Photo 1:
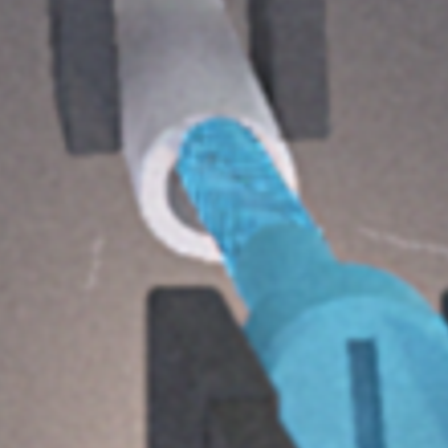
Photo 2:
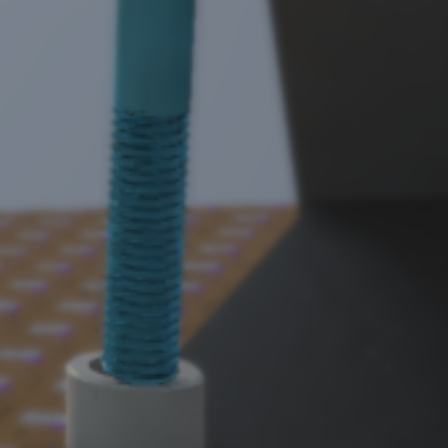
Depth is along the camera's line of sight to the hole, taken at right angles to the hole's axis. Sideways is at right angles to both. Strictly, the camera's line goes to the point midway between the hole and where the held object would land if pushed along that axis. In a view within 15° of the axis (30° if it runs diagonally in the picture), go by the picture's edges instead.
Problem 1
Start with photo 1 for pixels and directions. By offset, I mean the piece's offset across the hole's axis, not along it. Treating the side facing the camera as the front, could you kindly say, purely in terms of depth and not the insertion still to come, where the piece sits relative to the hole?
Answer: In front of it

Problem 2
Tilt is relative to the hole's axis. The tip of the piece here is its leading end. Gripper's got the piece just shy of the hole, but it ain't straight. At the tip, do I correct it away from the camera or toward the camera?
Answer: Toward

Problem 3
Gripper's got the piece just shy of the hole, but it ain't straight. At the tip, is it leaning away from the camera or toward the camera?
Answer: Away

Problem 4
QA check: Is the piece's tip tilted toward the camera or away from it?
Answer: The tip is tilted 11° away from the camera.

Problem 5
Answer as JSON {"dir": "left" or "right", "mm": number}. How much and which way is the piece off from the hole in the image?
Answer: {"dir": "right", "mm": 1.2}
